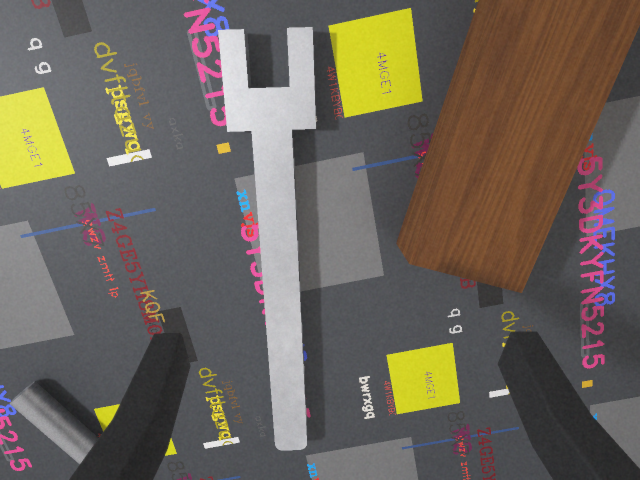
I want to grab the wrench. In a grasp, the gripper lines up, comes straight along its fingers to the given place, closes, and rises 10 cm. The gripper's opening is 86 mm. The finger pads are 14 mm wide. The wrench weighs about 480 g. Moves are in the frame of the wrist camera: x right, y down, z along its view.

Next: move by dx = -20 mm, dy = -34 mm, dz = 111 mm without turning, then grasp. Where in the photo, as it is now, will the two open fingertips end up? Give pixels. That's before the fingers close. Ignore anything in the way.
(213, 232) and (376, 232)

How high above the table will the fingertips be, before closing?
9 mm

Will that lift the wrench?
Yes

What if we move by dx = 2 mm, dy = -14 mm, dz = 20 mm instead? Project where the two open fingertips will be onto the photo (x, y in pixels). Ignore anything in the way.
(213, 289) and (484, 288)

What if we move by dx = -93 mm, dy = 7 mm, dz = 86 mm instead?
(45, 319) and (229, 318)
